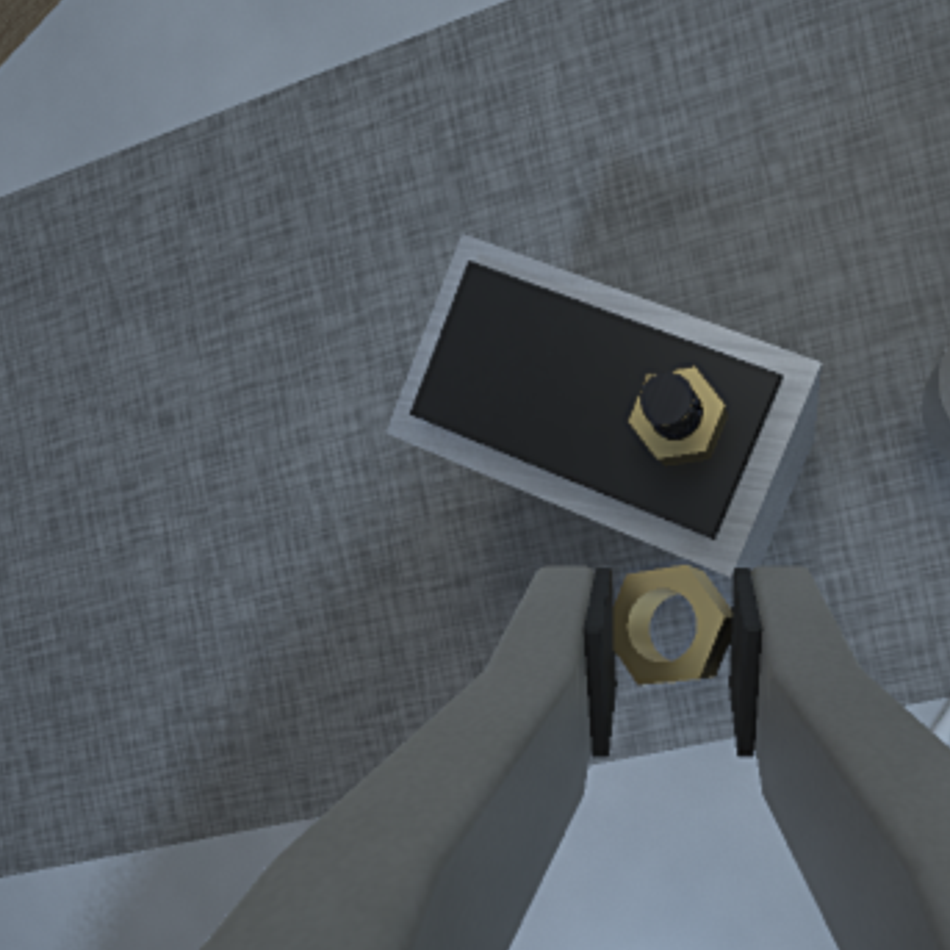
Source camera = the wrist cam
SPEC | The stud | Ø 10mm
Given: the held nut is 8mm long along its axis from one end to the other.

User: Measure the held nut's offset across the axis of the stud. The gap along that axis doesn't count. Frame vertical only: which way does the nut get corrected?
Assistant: Toward the top
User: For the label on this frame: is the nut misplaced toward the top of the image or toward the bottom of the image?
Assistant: Bottom
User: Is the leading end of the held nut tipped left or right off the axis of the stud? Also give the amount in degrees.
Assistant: 10 degrees right
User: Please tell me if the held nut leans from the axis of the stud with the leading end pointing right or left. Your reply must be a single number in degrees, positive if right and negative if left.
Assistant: 10
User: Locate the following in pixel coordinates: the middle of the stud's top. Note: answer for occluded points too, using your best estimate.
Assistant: [666, 398]
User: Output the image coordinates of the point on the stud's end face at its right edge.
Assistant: [693, 396]
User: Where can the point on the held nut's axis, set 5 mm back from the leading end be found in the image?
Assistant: [670, 626]
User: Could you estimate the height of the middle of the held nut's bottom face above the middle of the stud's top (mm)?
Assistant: 16.9
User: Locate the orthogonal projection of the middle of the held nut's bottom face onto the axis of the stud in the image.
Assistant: [646, 368]
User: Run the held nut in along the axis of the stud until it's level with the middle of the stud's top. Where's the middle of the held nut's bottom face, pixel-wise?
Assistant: [696, 624]
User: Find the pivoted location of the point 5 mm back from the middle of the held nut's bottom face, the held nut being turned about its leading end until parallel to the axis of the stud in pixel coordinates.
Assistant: [676, 629]
